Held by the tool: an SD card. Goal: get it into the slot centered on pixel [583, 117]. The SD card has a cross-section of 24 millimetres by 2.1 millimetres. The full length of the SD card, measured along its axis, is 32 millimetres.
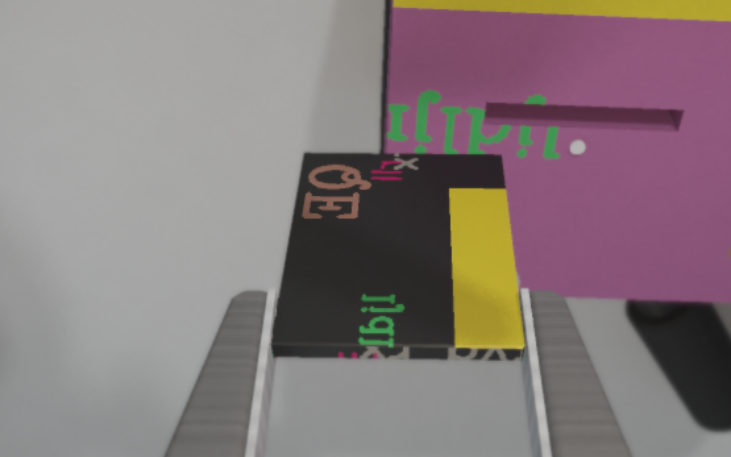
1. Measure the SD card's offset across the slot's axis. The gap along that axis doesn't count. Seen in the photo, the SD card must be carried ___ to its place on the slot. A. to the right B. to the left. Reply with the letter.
A
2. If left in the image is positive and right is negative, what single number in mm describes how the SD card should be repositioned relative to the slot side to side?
-22.9 mm
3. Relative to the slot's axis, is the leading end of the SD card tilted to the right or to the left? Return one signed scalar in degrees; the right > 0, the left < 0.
+1
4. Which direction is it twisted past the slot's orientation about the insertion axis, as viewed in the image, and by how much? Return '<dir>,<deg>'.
counterclockwise,3
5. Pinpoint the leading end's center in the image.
(402, 159)
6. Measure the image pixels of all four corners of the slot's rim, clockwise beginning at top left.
(486, 102), (684, 109), (677, 131), (483, 124)
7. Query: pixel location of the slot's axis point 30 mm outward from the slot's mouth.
(630, 276)
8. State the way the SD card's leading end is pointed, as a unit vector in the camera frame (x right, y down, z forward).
[0.02, -0.64, 0.76]
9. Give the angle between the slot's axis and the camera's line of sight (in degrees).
34
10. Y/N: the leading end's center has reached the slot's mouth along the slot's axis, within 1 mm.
No
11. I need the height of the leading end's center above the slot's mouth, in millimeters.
7.2
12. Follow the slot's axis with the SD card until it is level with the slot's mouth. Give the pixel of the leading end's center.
(402, 127)
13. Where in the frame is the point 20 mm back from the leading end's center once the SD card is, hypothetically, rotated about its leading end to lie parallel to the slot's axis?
(403, 269)
